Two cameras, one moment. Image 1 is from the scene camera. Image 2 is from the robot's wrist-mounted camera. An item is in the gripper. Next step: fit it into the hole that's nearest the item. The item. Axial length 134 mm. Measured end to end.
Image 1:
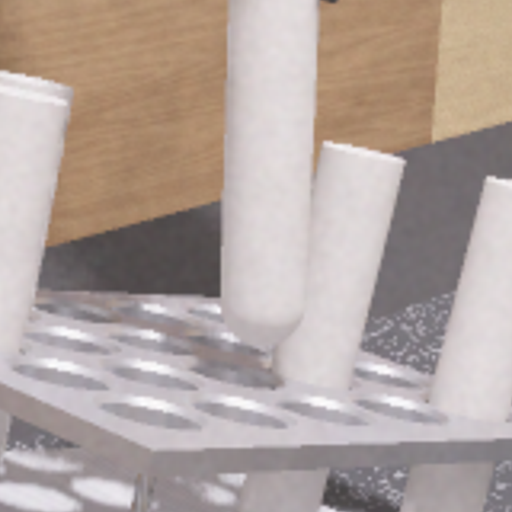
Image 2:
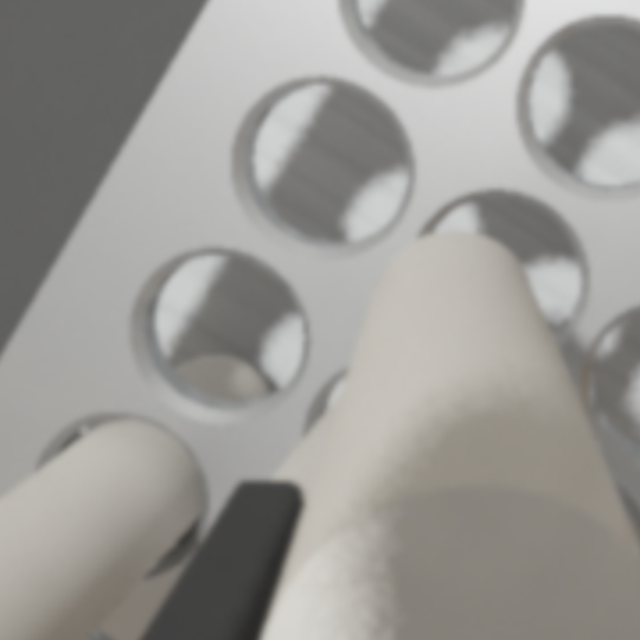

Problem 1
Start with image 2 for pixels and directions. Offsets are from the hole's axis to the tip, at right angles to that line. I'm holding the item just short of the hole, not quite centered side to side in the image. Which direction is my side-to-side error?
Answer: Leftward.
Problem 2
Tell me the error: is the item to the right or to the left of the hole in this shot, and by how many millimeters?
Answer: To the left, 6.5 millimeters
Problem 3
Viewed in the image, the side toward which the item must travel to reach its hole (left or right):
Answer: Right
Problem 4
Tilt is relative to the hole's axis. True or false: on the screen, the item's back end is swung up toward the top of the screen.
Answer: True
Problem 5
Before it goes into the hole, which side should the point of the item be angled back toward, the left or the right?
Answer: It should be angled back toward the right.
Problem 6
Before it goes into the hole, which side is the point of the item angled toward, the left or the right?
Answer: It's angled toward the left.
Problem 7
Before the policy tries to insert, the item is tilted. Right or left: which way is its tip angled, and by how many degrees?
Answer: Left, 10.6 degrees
